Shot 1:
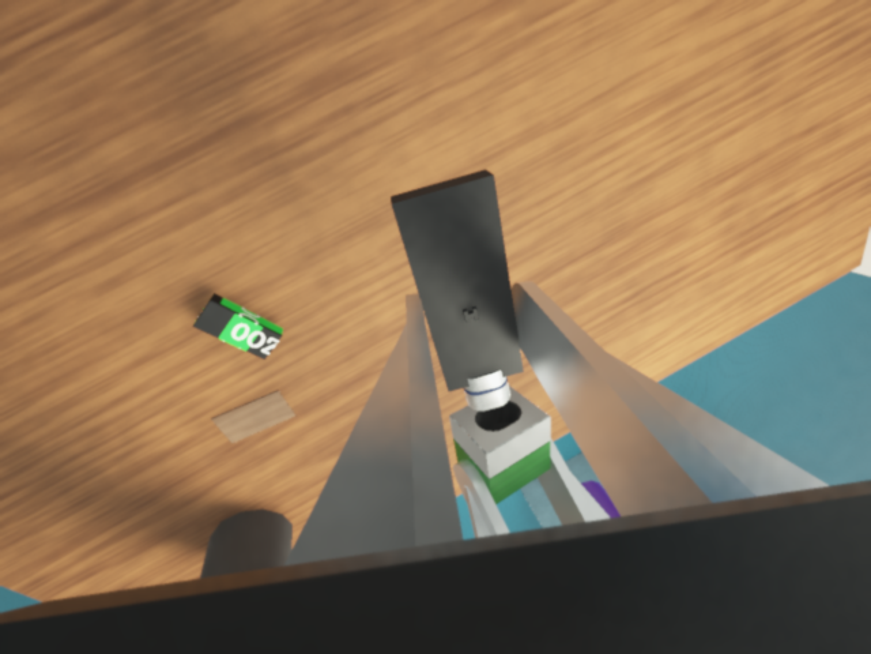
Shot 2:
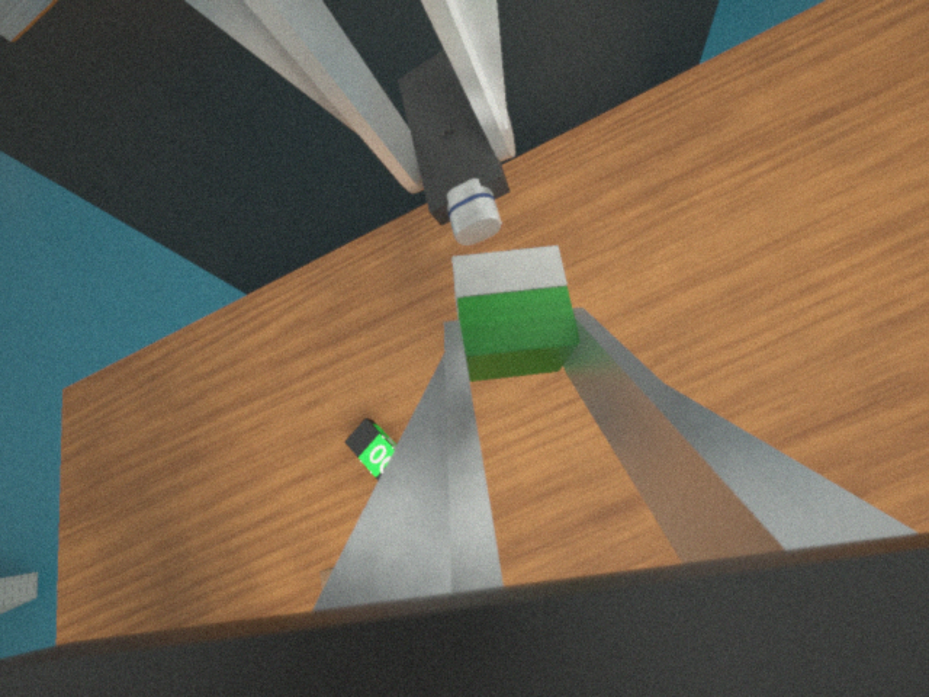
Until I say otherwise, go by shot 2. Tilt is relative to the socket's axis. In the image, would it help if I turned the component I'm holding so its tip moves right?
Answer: No
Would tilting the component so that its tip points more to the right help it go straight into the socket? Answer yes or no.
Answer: no
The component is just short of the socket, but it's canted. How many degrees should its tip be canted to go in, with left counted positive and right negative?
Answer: +6.0°
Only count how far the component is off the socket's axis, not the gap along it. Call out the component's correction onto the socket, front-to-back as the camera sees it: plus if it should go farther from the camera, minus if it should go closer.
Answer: +3.5 mm
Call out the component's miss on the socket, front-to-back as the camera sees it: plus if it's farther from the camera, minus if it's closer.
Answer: -3.5 mm
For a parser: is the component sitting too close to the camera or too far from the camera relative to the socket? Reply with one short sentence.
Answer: It is too close to the camera.
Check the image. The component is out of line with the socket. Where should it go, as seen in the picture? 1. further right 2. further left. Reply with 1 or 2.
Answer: 1
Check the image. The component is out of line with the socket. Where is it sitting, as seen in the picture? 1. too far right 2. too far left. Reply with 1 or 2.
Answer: 2
